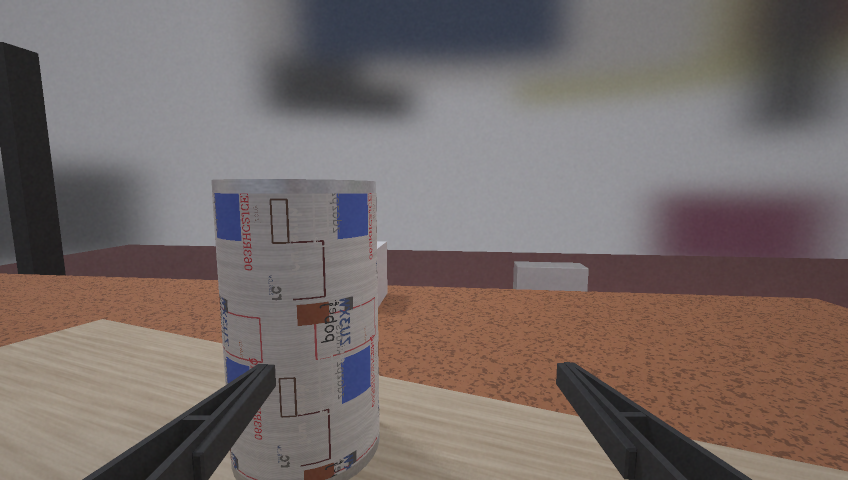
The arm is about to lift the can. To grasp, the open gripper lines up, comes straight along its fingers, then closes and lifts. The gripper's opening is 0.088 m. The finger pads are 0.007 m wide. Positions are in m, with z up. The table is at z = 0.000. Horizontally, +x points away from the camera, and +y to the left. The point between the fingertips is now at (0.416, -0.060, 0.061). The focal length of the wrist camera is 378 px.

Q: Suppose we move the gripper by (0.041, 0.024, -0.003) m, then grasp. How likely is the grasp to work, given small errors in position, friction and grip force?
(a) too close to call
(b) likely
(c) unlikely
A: c

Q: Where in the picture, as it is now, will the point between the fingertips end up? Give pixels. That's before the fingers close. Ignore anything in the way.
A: (362, 334)
